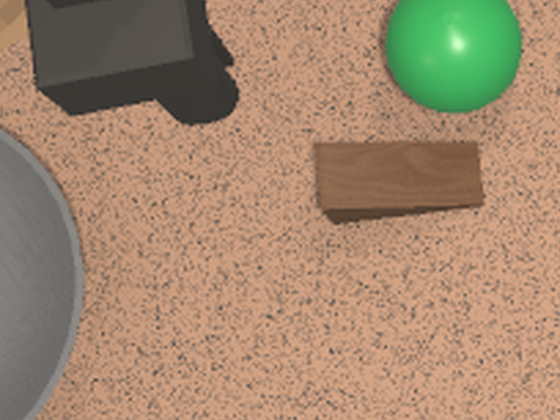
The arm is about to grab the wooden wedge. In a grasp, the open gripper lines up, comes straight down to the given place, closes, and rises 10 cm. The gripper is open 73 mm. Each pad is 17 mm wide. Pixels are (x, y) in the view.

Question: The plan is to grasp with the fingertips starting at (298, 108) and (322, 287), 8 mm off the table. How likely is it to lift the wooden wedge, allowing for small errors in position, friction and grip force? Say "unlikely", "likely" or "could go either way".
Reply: could go either way
